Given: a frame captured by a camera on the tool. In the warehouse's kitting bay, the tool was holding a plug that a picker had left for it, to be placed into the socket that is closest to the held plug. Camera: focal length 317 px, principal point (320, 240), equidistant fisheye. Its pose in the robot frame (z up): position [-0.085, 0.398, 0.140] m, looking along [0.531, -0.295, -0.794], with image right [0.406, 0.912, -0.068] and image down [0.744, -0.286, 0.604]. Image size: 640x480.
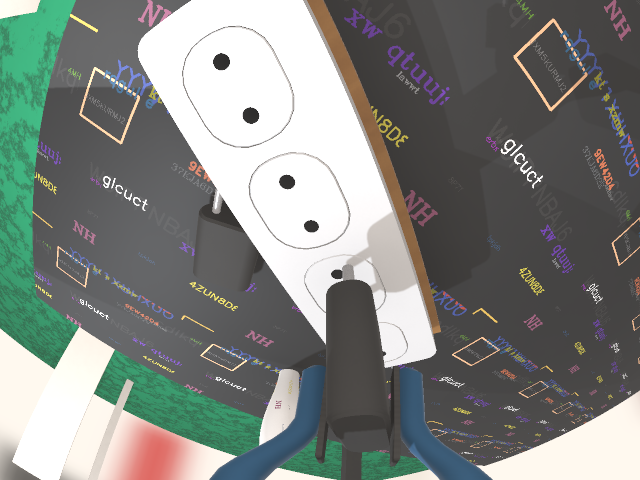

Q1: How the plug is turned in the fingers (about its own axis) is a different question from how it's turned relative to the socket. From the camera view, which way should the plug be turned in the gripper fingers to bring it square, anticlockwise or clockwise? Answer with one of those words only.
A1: clockwise
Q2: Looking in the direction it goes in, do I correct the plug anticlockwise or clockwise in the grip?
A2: clockwise
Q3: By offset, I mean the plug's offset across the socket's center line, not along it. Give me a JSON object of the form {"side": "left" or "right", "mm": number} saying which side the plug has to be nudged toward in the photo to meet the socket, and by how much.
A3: {"side": "left", "mm": 2.4}
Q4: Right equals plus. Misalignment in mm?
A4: 2.4 mm
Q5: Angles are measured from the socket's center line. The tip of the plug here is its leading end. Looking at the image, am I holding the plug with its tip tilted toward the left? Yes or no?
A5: Yes
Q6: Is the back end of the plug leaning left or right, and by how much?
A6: Right, 3°
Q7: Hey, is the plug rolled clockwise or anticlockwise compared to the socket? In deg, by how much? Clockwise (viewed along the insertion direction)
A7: Clockwise, 10 degrees
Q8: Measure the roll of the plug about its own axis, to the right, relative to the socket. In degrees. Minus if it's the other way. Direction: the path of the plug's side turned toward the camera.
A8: 10
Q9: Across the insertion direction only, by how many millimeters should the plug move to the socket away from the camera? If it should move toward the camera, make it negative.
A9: +4.4 mm
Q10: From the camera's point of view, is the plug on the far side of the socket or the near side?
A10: The near side
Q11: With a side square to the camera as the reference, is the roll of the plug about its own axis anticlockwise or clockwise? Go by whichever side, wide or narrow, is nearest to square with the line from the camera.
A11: Anticlockwise
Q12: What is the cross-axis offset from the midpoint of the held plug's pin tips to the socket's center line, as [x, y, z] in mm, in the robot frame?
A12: [3.3, -3.8, 0.0]
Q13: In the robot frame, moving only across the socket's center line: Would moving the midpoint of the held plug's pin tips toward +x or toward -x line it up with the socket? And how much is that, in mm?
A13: +x, 3.3 mm
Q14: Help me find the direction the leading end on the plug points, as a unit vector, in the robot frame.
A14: [0.00, -0.06, -1.00]
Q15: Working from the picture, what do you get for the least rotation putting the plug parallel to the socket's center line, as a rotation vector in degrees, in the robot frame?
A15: [3, 0, 0]
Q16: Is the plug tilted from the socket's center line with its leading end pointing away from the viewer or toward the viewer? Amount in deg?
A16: Away, 1 degree
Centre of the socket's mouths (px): (346, 289)
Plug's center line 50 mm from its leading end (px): (361, 398)
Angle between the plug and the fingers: 6 degrees
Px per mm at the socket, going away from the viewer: 1.7
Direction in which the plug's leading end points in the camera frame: [0.01, -0.58, 0.81]
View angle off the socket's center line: 46 degrees
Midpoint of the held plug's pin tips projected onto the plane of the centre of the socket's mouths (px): (352, 282)
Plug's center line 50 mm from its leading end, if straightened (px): (351, 400)
